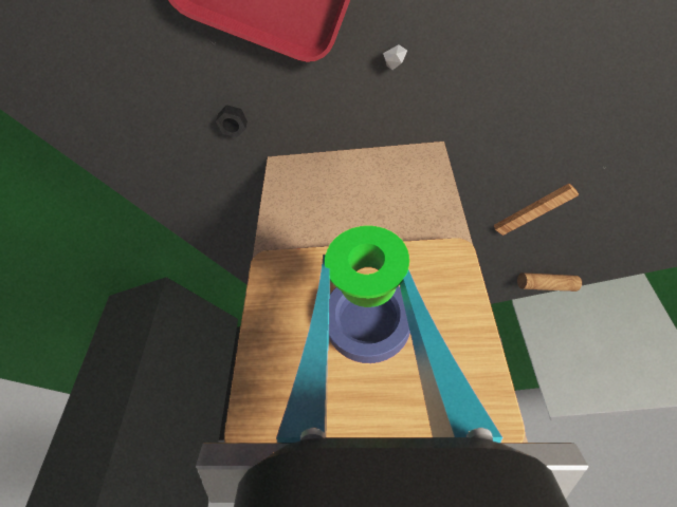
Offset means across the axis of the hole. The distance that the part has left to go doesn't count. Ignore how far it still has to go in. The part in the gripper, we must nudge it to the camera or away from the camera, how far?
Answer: To the camera, 1.1 mm.
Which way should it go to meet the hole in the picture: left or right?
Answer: Left
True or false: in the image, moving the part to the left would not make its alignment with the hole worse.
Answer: True
